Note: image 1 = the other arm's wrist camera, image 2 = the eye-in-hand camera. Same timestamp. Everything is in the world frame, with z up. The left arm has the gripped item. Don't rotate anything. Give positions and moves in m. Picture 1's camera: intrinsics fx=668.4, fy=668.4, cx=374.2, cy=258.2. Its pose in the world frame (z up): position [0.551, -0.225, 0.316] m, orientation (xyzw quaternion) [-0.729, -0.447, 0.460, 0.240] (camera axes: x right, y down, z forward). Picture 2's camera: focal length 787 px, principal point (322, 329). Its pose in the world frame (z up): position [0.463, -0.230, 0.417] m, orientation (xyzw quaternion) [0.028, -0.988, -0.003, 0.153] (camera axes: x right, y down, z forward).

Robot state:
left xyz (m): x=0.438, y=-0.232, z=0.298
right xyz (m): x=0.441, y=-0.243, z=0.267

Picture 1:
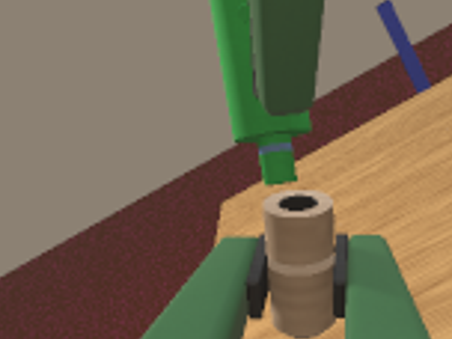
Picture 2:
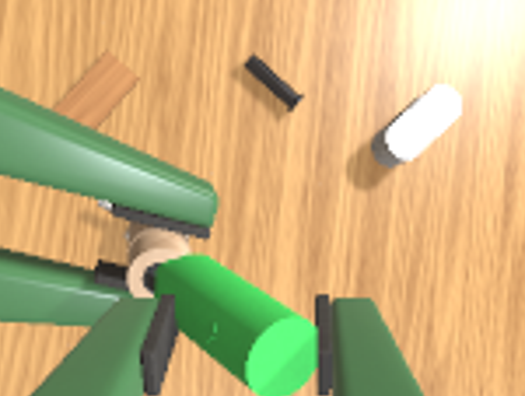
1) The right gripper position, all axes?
x=0.441, y=-0.243, z=0.267
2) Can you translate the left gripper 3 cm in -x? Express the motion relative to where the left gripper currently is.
x=-0.030, y=0.000, z=0.000
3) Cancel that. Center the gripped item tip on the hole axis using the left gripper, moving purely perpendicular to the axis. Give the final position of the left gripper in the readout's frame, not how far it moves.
x=0.439, y=-0.230, z=0.297
